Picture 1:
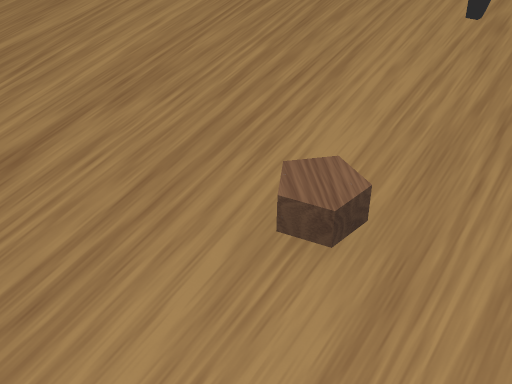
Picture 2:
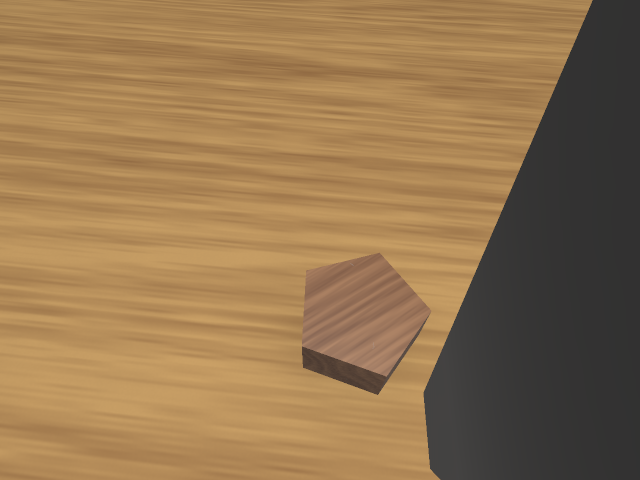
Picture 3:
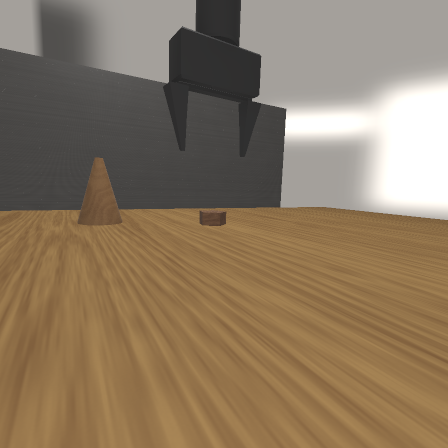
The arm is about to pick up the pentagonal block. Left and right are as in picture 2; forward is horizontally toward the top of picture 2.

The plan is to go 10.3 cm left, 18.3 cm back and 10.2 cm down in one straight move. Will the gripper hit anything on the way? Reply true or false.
true
